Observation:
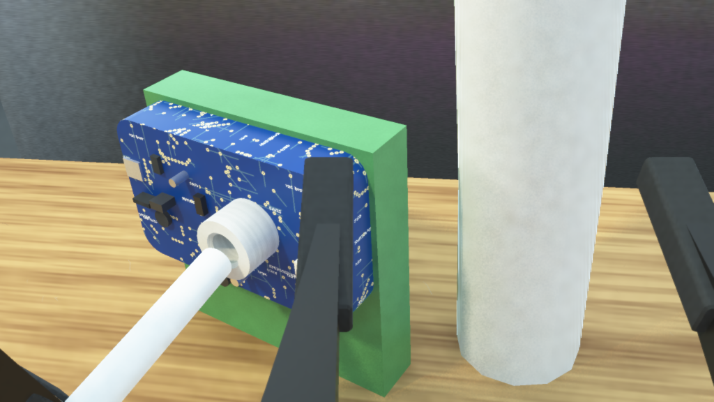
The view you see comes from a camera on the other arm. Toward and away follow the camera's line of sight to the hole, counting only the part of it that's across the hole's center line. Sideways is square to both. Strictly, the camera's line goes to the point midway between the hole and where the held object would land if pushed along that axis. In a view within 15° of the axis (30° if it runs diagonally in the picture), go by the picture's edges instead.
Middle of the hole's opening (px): (222, 250)
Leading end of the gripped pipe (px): (216, 262)
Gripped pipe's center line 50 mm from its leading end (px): (128, 362)
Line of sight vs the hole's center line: 57.8°
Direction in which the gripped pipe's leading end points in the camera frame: [0.38, -0.54, 0.75]
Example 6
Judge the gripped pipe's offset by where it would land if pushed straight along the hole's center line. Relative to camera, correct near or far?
Near
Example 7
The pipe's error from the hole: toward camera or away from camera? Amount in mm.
Away from camera, 2 mm.
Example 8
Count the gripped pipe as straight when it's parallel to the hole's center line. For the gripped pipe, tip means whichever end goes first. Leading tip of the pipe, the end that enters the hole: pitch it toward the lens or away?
Toward the lens
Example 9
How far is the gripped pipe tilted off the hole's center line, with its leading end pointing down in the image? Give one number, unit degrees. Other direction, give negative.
-8.2
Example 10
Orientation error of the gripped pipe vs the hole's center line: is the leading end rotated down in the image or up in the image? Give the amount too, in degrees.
Up, 8.2°
